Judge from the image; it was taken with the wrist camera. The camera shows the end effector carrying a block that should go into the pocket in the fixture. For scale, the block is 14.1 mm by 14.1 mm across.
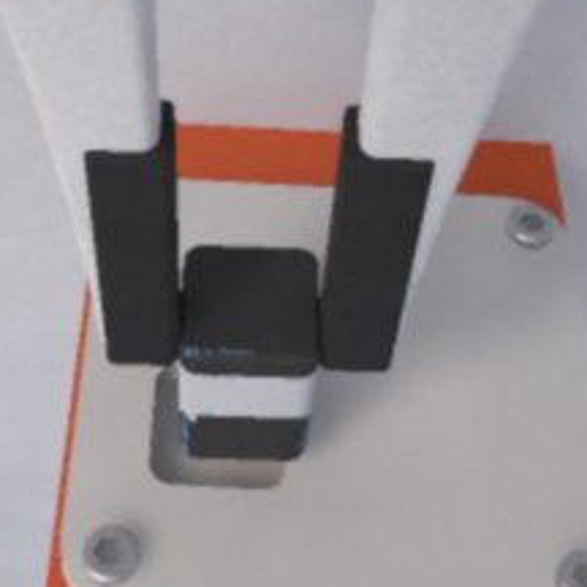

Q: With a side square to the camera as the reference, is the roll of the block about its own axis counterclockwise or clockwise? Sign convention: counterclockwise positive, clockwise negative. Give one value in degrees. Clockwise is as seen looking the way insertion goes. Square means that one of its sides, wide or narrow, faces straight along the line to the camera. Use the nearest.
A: +2.5

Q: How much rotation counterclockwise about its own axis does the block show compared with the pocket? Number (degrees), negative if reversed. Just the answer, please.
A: +0.6

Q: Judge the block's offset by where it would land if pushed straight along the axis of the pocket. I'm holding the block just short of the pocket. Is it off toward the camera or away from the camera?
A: It's off away from the camera.

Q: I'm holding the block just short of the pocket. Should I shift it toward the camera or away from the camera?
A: I should shift it toward the camera.

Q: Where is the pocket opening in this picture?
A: [219, 424]

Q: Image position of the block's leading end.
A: [243, 406]

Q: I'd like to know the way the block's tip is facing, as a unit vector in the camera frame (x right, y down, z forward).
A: [-0.02, 0.64, 0.76]

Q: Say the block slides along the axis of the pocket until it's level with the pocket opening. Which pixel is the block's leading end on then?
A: [242, 414]

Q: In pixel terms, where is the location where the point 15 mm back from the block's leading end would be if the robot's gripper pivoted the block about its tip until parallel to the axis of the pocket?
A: [251, 335]
